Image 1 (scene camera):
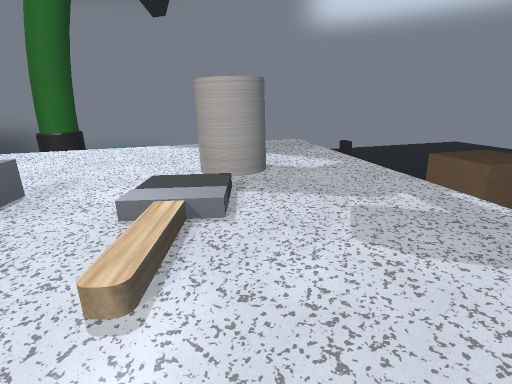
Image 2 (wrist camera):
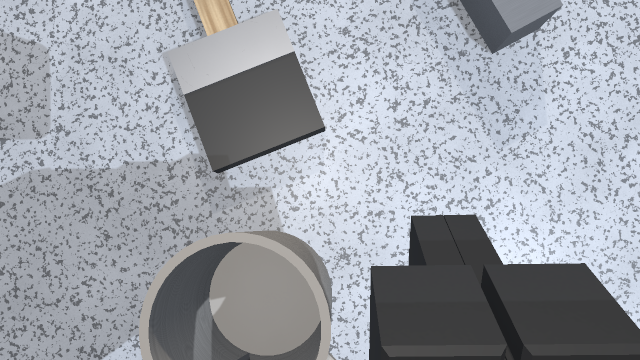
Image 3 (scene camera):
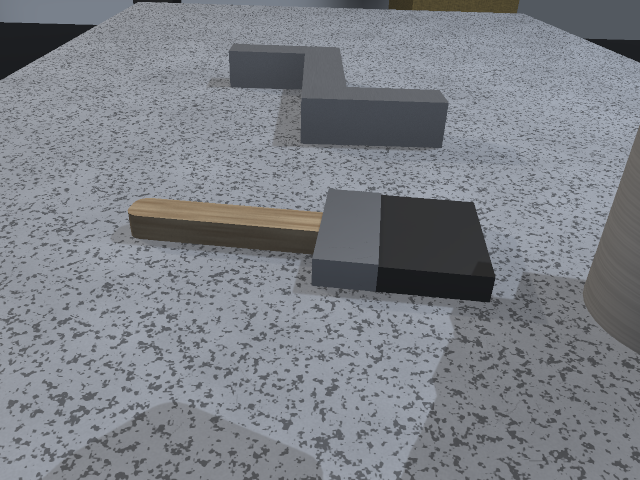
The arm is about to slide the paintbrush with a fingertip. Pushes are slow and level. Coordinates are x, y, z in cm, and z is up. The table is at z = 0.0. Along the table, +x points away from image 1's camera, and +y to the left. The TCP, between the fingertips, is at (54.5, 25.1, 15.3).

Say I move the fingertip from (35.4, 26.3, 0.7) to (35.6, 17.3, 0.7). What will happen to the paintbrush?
It slides, and turns counterclockwise by about 40° (seen from above).
